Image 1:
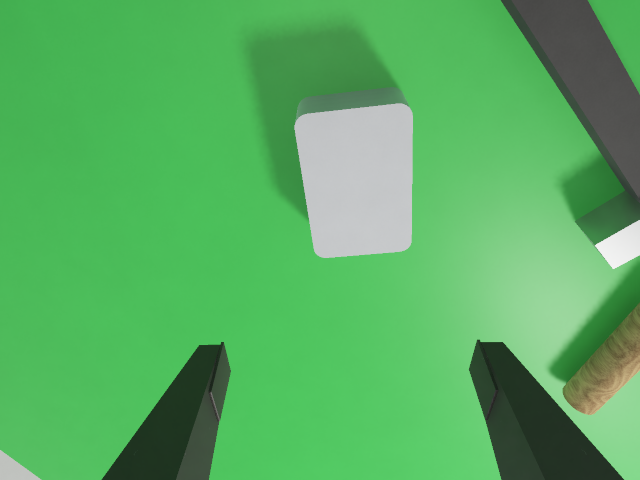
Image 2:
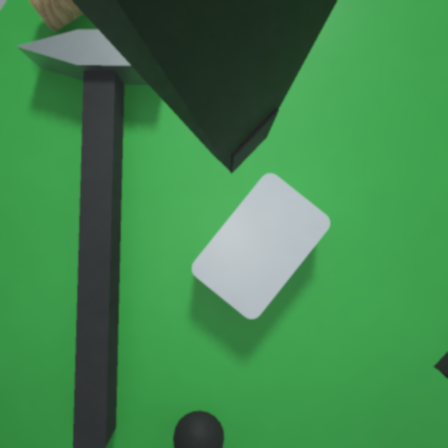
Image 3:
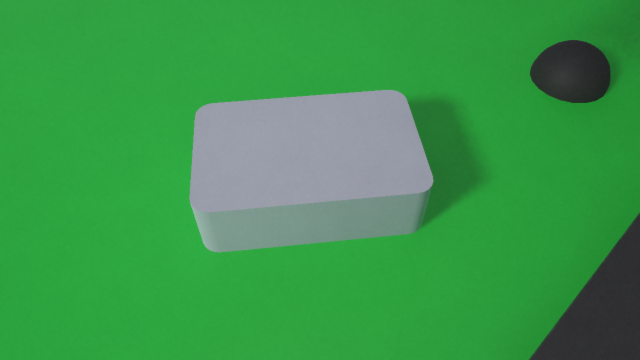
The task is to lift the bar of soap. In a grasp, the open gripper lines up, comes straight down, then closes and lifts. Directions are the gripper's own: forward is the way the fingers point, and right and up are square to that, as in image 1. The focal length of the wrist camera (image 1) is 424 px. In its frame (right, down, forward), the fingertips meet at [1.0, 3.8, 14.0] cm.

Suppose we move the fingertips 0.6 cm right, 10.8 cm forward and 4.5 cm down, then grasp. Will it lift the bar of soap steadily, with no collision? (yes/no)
no

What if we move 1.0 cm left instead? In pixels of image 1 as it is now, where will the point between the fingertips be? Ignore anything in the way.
[317, 355]

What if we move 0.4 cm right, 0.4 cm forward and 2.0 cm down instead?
[357, 383]

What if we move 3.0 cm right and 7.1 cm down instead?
[417, 462]
